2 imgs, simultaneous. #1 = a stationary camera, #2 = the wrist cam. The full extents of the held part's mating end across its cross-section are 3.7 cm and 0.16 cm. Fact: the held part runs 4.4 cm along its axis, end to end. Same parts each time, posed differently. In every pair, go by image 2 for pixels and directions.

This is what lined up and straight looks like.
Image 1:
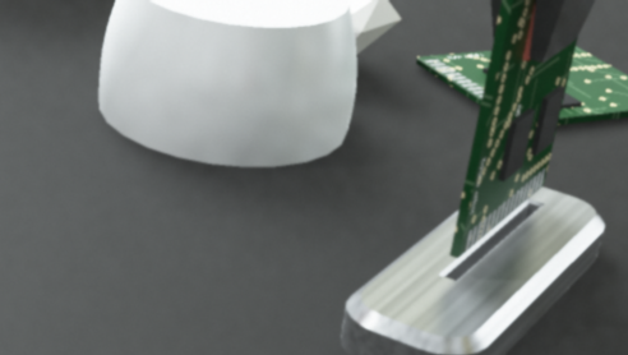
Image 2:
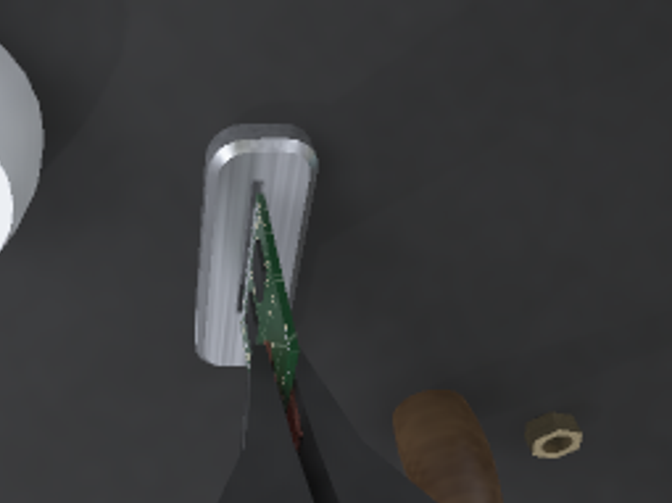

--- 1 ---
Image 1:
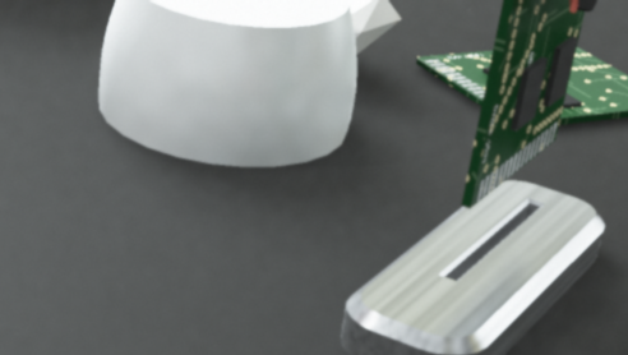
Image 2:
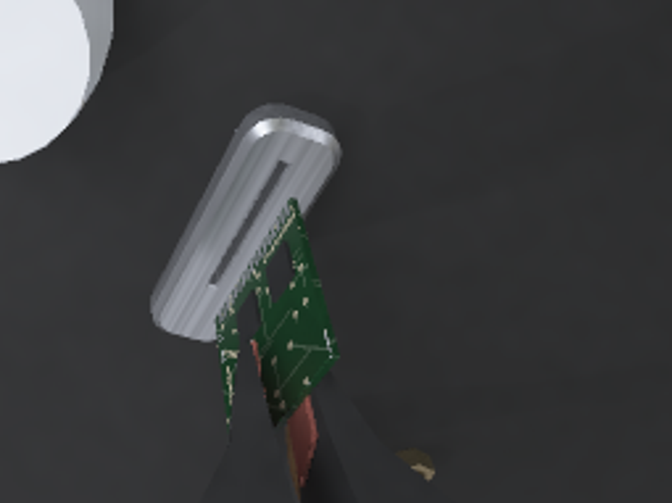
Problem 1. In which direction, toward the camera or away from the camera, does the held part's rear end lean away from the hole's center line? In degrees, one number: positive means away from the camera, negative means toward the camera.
0
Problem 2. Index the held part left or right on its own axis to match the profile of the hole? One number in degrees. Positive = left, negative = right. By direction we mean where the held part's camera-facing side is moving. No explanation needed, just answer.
0
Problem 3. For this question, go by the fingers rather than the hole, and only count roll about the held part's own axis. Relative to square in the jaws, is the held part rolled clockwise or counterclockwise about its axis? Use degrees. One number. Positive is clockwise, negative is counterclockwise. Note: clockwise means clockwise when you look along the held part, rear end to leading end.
21
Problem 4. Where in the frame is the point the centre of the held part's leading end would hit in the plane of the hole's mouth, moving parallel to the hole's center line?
(246, 229)

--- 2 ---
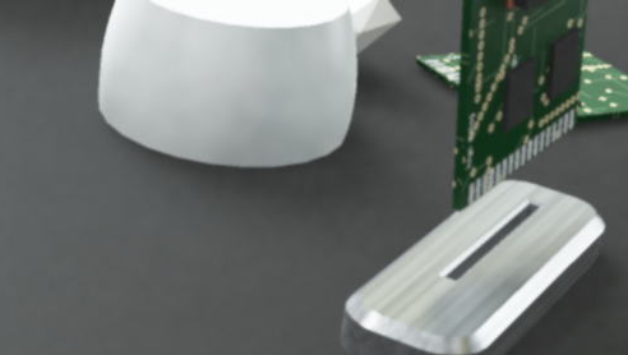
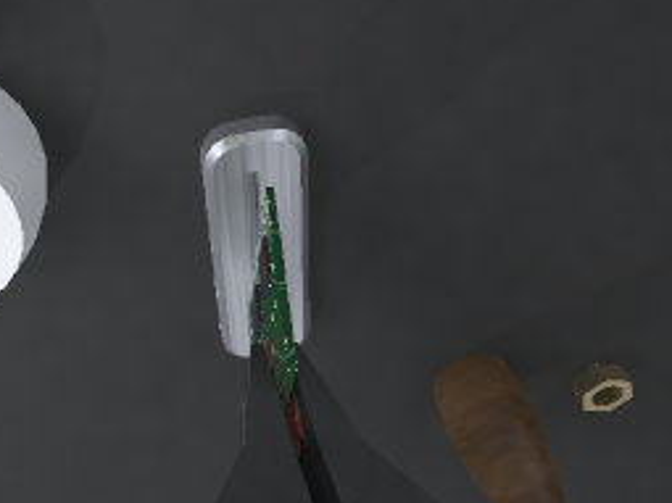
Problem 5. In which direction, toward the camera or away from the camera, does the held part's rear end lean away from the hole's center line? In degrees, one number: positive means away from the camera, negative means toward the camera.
7
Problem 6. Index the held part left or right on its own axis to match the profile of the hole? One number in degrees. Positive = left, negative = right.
8
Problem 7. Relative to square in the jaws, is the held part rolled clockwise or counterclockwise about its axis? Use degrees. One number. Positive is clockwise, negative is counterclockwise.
0
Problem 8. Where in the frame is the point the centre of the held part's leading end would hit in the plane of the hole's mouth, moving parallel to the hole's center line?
(251, 222)

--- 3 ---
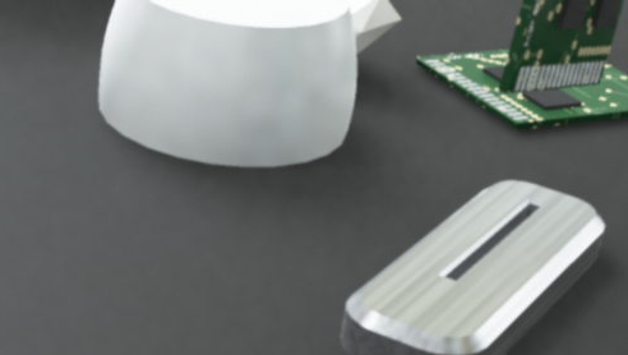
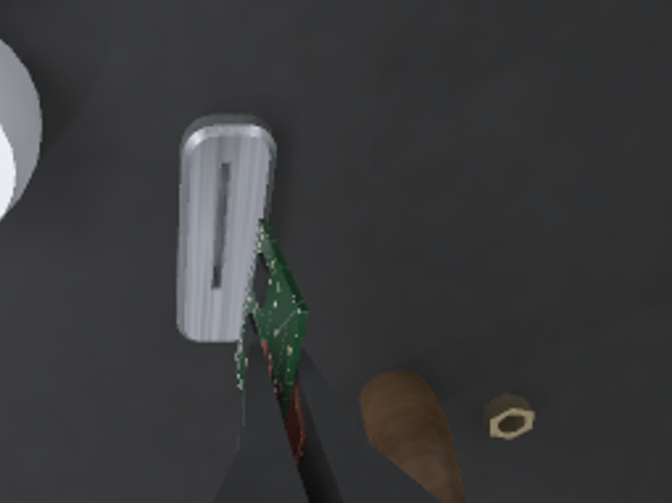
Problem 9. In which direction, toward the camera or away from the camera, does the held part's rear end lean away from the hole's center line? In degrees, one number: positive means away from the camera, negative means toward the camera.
-11
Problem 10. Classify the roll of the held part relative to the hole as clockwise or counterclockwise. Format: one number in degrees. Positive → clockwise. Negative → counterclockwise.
5
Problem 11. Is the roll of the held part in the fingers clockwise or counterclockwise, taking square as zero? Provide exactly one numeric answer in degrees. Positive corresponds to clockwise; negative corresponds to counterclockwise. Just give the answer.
5
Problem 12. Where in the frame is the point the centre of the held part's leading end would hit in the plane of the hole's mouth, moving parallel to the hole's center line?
(235, 229)

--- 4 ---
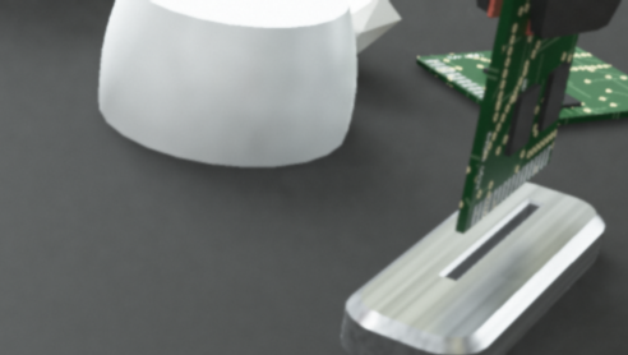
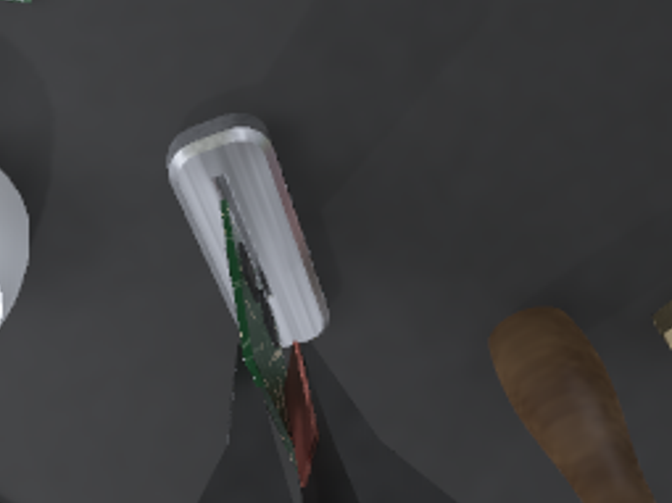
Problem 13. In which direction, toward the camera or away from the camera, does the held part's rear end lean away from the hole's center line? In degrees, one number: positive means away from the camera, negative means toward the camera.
0
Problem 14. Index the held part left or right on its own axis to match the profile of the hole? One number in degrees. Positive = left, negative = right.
0
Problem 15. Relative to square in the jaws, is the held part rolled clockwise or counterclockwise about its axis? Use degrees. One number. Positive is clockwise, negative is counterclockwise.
-22
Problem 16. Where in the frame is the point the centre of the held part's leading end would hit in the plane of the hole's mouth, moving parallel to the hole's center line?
(245, 241)
